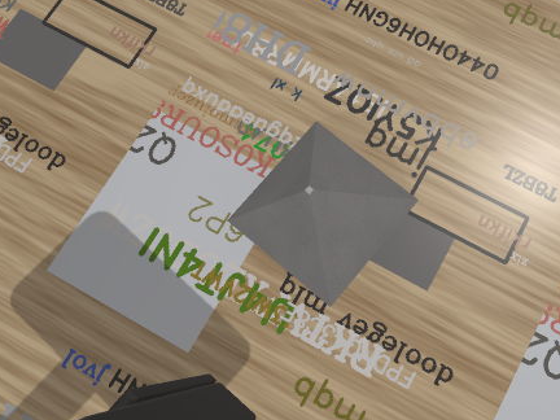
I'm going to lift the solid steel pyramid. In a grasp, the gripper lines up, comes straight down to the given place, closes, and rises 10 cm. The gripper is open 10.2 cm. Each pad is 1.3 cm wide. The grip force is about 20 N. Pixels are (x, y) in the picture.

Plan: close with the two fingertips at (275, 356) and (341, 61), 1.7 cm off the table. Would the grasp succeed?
No.
